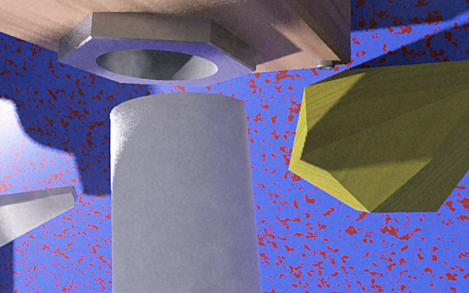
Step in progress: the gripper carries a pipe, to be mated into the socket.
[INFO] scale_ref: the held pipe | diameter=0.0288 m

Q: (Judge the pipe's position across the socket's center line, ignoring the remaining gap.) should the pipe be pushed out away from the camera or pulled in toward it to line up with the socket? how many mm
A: pushed out away from the camera, 11.5 mm
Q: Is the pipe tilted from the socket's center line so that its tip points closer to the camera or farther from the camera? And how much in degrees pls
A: Farther, 7°
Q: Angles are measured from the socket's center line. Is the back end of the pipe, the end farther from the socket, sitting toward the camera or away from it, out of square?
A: Toward the camera
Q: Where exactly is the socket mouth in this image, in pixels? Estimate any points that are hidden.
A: [157, 66]
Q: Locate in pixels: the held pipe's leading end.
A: [179, 113]
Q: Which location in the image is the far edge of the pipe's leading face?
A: [177, 129]
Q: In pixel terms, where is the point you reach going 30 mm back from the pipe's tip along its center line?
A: [186, 258]
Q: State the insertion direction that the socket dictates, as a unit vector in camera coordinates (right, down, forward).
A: [0.04, -0.98, 0.18]
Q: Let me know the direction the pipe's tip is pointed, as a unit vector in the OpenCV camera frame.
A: [-0.07, -0.96, 0.28]
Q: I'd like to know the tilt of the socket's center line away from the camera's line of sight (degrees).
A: 76°
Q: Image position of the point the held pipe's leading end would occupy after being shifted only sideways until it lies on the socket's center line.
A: [154, 119]
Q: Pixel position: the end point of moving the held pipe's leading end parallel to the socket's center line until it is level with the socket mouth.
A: [182, 55]
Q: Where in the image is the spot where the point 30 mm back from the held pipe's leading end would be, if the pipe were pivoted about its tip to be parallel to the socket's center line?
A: [171, 257]
